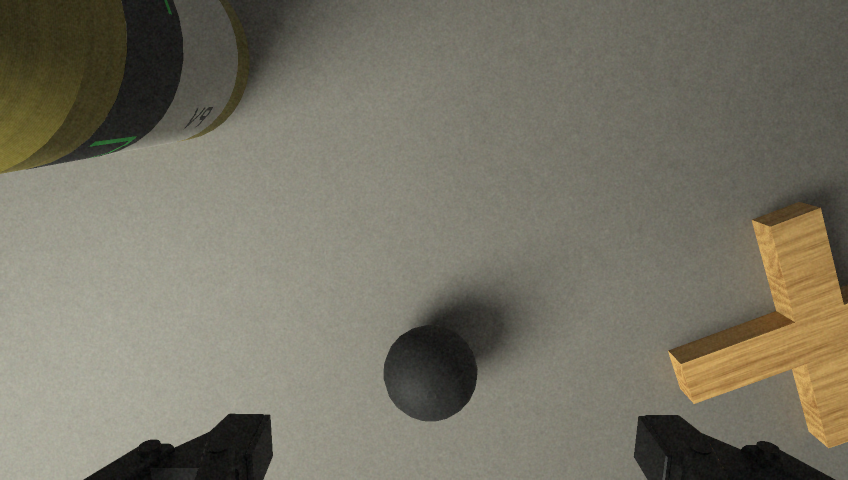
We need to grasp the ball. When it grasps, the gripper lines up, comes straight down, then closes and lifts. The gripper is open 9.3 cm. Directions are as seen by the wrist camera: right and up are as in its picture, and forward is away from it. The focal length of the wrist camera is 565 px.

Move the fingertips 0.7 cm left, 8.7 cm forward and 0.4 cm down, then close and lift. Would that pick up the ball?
Yes.
